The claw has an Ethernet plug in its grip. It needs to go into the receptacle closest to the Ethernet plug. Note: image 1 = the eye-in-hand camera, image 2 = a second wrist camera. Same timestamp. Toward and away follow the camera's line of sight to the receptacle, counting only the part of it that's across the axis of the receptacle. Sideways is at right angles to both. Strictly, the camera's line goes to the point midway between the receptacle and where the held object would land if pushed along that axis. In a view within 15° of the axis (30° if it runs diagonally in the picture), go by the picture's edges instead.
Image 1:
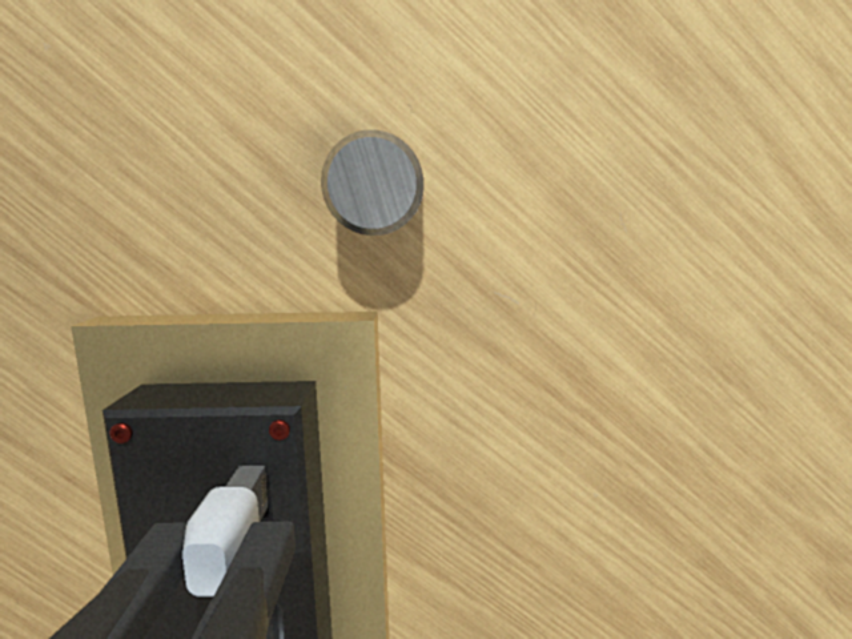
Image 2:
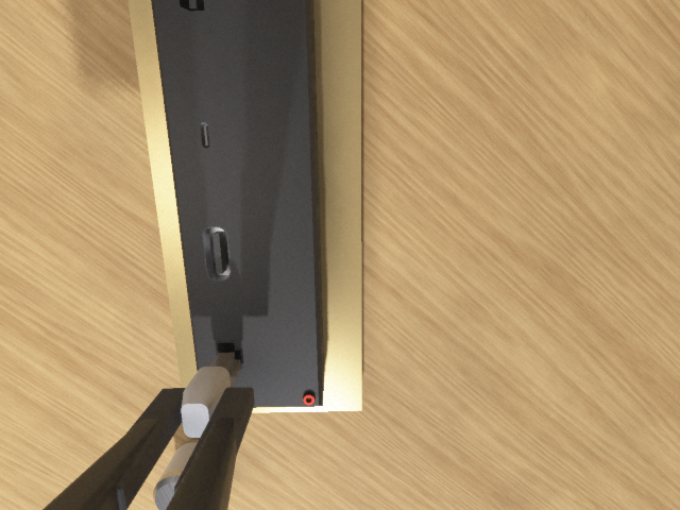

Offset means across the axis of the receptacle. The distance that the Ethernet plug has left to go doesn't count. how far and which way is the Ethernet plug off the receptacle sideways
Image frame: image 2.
2.0 mm right
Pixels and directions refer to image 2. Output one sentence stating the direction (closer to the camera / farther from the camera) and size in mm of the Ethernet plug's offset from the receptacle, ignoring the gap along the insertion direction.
The Ethernet plug is 3.4 mm farther from the camera.
